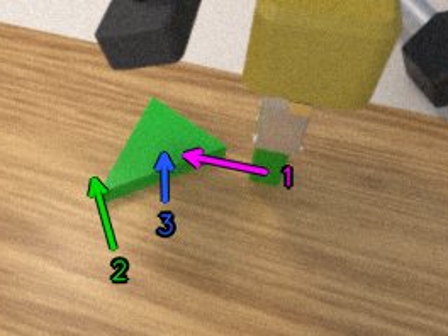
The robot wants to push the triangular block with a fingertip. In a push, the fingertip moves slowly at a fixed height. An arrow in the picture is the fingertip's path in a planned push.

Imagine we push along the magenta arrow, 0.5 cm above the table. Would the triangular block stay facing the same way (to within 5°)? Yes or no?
No
